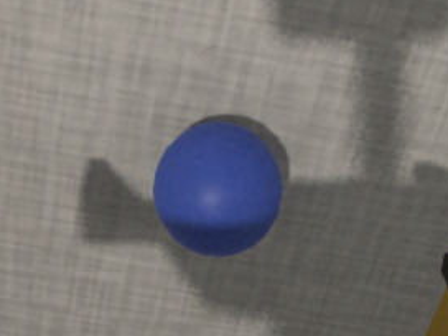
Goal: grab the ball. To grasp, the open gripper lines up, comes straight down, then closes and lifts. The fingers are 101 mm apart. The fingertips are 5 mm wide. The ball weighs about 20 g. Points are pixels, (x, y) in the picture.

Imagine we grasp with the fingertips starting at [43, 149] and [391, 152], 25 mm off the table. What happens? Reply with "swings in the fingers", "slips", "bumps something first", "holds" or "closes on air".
slips
